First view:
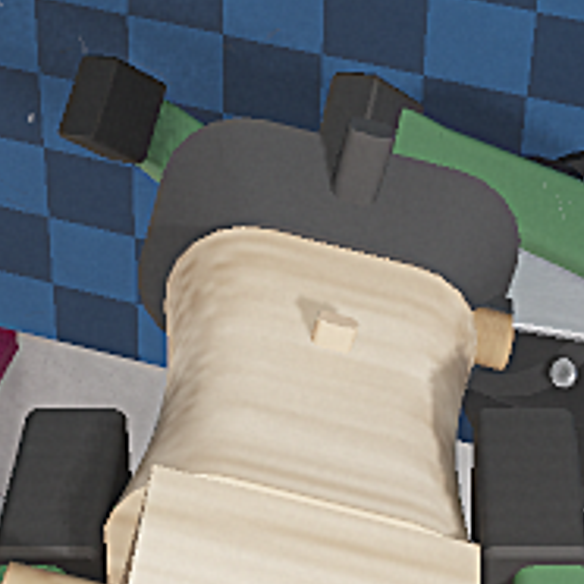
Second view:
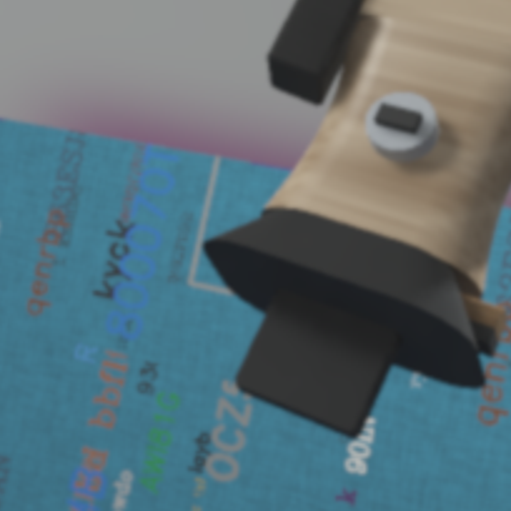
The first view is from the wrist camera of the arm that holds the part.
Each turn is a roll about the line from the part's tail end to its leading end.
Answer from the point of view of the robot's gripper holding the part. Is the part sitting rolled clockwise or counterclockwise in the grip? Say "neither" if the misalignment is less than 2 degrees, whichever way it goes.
Clockwise

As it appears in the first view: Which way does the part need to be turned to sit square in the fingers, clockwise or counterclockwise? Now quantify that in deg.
Counterclockwise, 15.0 degrees
